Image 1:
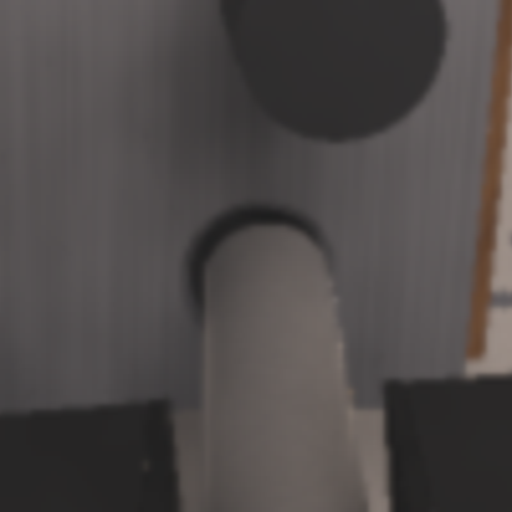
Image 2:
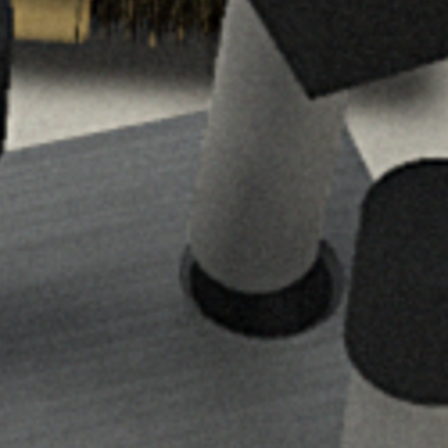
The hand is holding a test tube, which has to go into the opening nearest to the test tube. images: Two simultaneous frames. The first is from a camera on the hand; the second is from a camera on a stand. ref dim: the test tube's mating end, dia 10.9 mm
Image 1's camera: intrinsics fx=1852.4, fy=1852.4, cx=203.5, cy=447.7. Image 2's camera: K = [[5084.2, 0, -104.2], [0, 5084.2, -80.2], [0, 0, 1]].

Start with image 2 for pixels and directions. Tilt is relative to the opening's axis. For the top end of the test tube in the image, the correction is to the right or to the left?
left

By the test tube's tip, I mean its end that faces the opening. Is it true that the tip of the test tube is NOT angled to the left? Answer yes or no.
no

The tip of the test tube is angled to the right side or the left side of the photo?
It is angled to the left side.

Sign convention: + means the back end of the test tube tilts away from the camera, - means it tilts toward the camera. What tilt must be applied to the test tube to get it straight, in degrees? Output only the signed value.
+3.7

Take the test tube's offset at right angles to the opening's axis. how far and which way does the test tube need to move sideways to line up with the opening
1 mm right

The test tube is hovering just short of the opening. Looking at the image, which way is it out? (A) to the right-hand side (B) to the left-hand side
B
